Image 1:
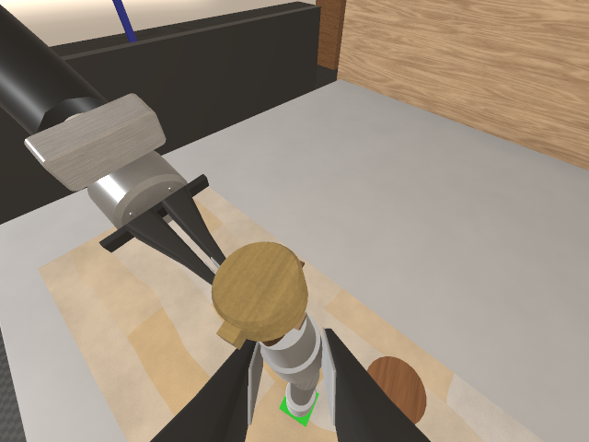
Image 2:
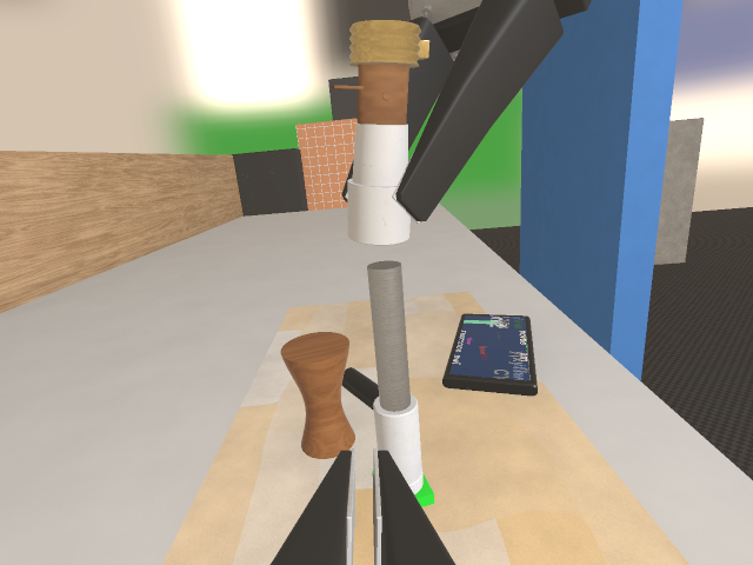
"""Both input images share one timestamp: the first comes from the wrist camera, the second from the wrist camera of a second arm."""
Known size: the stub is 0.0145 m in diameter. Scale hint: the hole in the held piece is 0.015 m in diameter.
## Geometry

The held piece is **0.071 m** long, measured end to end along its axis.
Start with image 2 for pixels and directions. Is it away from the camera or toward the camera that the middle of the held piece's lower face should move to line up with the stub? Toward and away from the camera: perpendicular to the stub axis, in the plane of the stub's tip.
Away

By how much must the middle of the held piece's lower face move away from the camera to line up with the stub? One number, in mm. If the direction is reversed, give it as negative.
6.6

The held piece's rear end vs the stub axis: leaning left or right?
Right

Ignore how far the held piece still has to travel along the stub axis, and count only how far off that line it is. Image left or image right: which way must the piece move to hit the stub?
Image right

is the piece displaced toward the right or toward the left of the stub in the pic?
toward the left

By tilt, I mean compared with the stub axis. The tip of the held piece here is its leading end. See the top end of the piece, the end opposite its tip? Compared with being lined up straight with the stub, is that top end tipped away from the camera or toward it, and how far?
Toward the camera, 6.7 degrees.

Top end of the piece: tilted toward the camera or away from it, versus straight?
Toward
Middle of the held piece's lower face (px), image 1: [297, 352]
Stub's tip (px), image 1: [304, 372]
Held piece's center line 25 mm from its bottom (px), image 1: [287, 335]
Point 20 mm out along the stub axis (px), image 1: [306, 362]
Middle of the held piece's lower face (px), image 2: [378, 235]
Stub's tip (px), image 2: [384, 265]
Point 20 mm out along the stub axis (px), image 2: [380, 217]
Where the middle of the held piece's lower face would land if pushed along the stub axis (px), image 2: [381, 269]
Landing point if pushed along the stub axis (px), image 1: [296, 359]

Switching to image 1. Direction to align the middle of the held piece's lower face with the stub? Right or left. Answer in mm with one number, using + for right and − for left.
3.9
